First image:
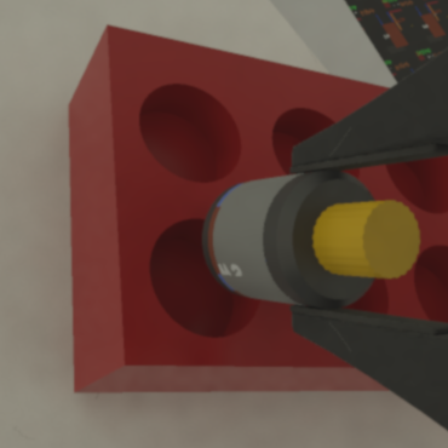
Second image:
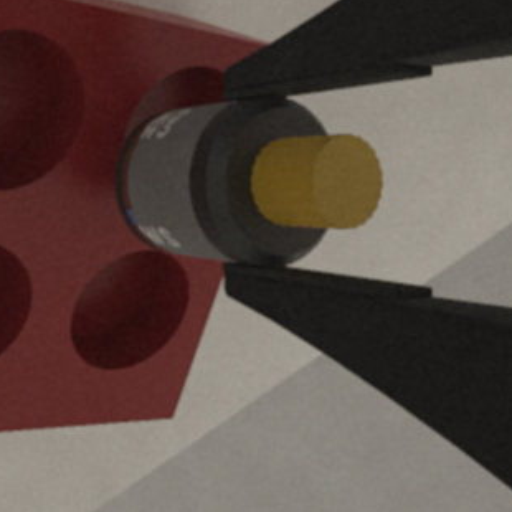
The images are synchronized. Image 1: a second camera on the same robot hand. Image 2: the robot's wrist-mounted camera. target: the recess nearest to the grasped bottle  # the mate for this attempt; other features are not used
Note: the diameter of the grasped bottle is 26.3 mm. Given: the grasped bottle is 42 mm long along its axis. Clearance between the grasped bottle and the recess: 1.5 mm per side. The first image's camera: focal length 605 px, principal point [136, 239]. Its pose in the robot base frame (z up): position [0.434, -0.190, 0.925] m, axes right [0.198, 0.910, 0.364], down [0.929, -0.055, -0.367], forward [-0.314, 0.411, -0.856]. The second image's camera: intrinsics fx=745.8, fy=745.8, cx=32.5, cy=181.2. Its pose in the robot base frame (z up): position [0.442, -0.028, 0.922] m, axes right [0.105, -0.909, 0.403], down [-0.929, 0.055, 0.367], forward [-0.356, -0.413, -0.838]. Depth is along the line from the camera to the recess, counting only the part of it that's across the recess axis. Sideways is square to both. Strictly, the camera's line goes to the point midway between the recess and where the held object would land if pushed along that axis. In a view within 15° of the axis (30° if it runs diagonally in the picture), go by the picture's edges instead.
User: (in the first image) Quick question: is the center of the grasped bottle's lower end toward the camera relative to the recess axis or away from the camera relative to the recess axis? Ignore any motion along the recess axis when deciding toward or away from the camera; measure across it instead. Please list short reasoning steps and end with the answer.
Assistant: The first image: leading end at [247, 239], recess at [207, 276]
The second image: leading end at [169, 181], recess at [186, 138]
Let g be the gap along the axis, d the offset away from the first image's camera, and s the offset downward in the first image
s ≈ -1.7 mm
In the first image it looks 12.4 mm out along the axis: 0.56 g + 0.83 d + 0.01 s = 12.4
In the second image it looks 1.3 mm out along the axis: 0.65 g - 0.49 d - 0.58 s = 1.3
Solving: g = 7.8 mm, d = 9.7 mm
=> away
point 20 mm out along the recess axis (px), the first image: [252, 245]
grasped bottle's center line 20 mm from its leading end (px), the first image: [304, 239]
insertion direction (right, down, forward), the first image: [-0.36, 0.37, 0.86]
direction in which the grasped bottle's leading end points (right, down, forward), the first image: [-0.41, 0.00, 0.91]
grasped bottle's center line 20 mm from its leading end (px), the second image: [240, 181]
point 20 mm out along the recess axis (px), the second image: [252, 174]
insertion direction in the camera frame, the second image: [-0.40, -0.37, 0.84]
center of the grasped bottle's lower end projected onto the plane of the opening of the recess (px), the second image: [147, 167]
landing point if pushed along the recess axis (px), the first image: [230, 251]
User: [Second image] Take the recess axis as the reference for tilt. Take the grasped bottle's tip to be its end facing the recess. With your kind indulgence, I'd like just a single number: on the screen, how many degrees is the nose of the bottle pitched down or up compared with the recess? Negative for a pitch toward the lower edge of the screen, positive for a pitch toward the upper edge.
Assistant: -19°
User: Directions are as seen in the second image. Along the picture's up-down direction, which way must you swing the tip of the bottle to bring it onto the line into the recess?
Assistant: Upward
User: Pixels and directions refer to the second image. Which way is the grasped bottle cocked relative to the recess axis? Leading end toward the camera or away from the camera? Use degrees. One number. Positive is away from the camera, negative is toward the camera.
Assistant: 10
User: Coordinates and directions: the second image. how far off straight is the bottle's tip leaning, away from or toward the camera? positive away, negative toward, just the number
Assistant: +10°
